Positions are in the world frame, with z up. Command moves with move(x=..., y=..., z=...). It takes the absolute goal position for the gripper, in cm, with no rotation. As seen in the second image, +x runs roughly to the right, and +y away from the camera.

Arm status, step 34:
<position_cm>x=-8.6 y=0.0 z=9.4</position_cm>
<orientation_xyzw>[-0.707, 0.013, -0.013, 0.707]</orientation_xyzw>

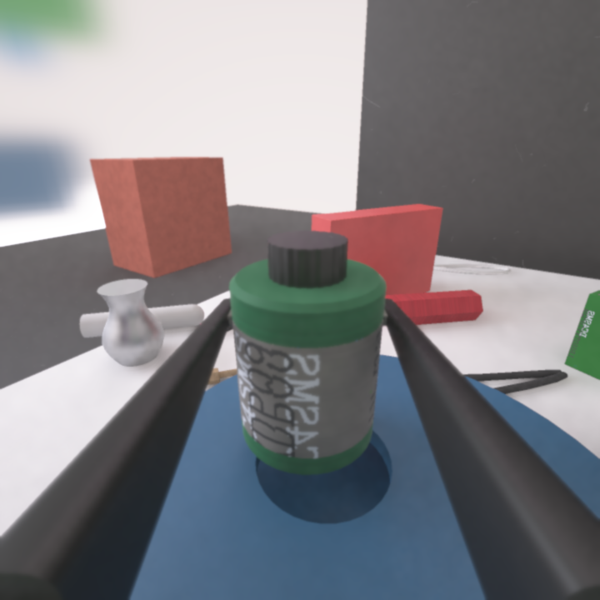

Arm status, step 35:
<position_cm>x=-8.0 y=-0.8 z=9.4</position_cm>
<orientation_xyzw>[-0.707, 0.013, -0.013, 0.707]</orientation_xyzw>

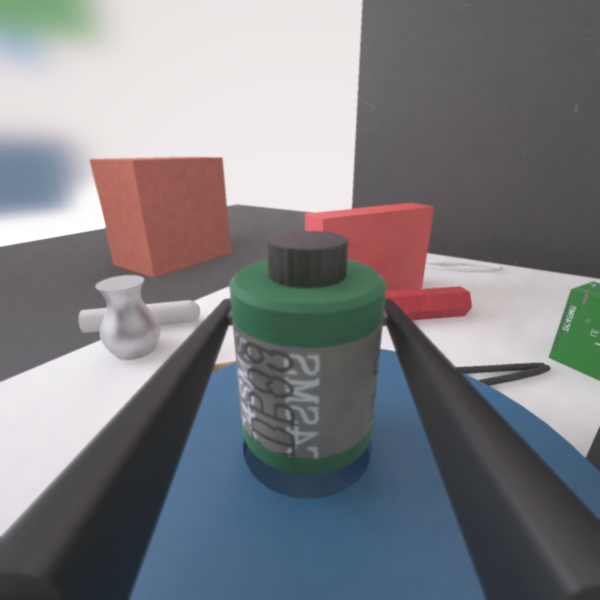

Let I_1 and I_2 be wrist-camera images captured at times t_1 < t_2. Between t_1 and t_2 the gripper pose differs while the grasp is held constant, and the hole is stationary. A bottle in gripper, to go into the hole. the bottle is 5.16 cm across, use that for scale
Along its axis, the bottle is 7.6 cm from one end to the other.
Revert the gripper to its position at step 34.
move(x=-8.6, y=0.0, z=9.4)
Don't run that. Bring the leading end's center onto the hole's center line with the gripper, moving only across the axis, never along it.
move(x=-8.0, y=-0.8, z=9.4)
